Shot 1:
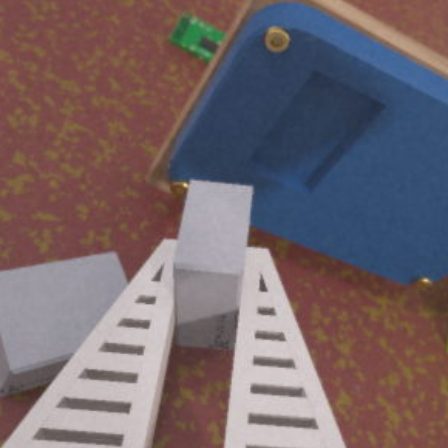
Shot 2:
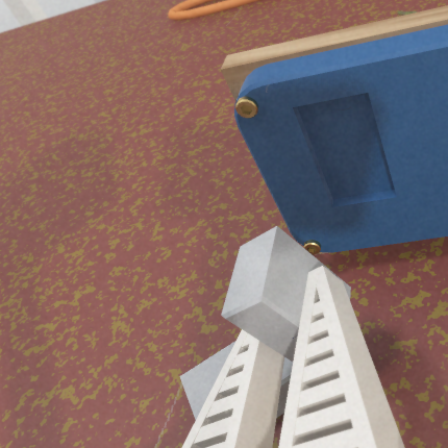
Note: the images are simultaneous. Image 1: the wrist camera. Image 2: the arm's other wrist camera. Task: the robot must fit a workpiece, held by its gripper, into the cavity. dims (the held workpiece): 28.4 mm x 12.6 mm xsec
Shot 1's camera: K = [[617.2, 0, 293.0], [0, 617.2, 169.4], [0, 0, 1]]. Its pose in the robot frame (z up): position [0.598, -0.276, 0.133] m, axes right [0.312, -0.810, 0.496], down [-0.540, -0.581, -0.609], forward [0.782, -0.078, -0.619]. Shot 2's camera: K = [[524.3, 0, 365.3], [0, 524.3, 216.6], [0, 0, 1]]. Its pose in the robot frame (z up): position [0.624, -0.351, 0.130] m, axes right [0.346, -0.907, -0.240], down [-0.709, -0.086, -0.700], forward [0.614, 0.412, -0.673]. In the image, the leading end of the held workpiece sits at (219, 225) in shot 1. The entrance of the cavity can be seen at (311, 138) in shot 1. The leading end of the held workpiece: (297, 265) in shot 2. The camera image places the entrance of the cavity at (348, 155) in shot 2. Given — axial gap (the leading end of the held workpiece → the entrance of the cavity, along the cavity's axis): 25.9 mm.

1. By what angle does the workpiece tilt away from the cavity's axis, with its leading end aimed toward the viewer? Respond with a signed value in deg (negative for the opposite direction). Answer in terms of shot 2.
0.0
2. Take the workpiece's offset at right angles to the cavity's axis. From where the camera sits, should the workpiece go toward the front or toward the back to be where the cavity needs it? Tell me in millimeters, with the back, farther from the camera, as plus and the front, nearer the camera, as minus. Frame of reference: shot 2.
-17.5 mm
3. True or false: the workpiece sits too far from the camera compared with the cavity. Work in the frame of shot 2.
True
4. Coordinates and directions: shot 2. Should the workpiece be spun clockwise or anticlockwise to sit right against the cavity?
clockwise
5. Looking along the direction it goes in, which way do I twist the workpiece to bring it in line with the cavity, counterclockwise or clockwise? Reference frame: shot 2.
Twist it 23.1° clockwise.
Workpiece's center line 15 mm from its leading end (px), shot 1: (211, 282)
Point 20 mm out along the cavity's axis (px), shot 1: (310, 198)
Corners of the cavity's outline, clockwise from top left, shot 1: (314, 69), (386, 105), (308, 194), (243, 167)
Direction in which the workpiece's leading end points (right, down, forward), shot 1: [0.03, -0.70, 0.71]
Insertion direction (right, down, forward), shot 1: [0.03, -0.70, 0.71]
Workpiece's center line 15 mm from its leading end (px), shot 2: (290, 313)
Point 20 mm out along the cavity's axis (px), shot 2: (343, 205)
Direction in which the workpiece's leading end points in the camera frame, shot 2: [0.03, -0.70, 0.71]
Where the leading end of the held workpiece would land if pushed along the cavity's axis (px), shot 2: (309, 197)
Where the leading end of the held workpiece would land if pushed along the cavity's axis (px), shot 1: (232, 146)
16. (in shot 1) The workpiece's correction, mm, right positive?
19.2 mm
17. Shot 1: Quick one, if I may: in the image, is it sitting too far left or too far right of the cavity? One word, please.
left
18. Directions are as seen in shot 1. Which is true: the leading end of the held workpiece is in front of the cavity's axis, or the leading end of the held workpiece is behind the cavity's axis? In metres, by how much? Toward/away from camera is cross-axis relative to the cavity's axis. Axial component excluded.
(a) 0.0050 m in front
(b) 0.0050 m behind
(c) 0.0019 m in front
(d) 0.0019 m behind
b
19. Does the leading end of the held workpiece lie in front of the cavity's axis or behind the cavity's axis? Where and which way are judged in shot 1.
Behind
